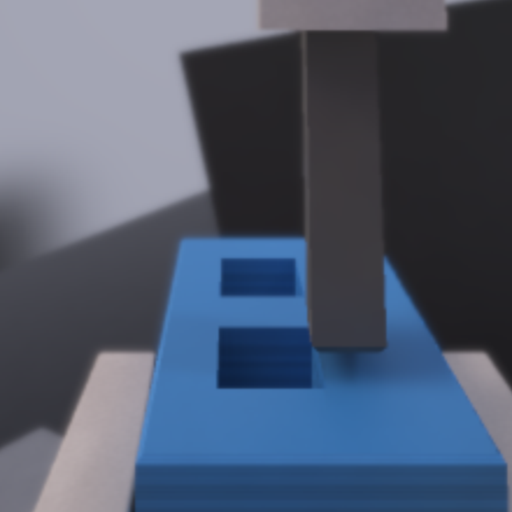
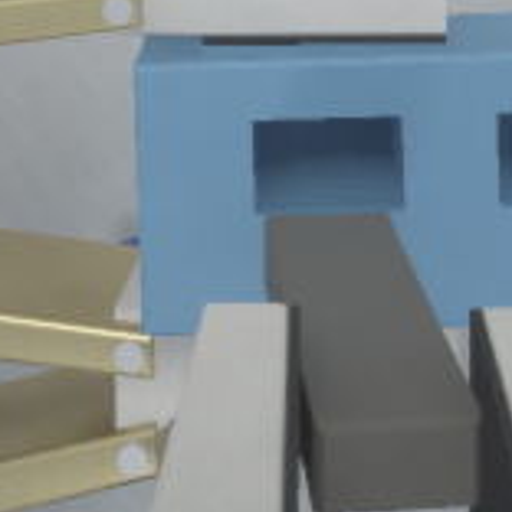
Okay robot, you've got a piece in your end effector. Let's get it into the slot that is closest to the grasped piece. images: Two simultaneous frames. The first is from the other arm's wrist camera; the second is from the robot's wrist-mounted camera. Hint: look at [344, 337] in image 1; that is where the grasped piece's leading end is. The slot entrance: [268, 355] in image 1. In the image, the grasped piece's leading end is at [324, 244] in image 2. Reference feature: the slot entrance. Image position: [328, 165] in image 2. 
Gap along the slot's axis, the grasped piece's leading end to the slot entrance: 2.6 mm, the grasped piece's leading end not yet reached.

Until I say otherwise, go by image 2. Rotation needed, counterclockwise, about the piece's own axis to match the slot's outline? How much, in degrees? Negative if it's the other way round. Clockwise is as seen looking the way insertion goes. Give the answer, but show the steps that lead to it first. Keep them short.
Across its tip, its midline runs from [269, 247] to [379, 242]
Matched to the slot, that would run from [269, 249] to [379, 240]
So it's rolled about 2° clockwise
=> 2
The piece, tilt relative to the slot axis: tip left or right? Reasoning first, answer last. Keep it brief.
Tip at [324, 244]
50 mm back along its center line: [396, 457]
If it were straight, that would be at [336, 462]
The difference has a component of 59.8 px right
At about 10.09 px/mm, that's 59.8 / 10.09 = 5.9 mm
Its rear end leans asin(5.9 / 50) = 7° that way, so its tip points left
=> Left
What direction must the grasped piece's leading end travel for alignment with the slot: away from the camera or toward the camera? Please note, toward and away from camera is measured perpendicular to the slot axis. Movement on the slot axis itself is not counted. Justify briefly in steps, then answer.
Image 2: tip at [324, 244], slot at [328, 165]
Image 1: tip at [344, 337], slot at [268, 355]
Let g be the gap along the axis, d the offset away from image 2's camera, and s the offset to the right in image 2
s ≈ -1.2 mm
In image 2 it looks 10.2 mm out along the axis: 0.35 g + 0.94 d + 0.01 s = 10.2
In image 1 it looks 2.2 mm out along the axis: 0.94 g + 0.02 d + 0.35 s = 2.2
Solving: g = 2.6 mm, d = 9.9 mm
=> Toward
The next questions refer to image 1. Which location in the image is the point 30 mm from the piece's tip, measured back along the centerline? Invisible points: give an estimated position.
[338, 103]
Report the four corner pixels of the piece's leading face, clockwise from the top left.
[313, 323], [367, 324], [379, 352], [318, 352]
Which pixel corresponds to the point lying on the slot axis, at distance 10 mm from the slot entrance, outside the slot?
[267, 276]
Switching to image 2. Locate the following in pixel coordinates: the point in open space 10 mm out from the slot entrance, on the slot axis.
[330, 193]
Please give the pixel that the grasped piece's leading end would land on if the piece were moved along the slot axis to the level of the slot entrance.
[324, 236]
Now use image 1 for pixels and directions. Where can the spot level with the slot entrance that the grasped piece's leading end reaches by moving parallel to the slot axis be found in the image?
[344, 357]
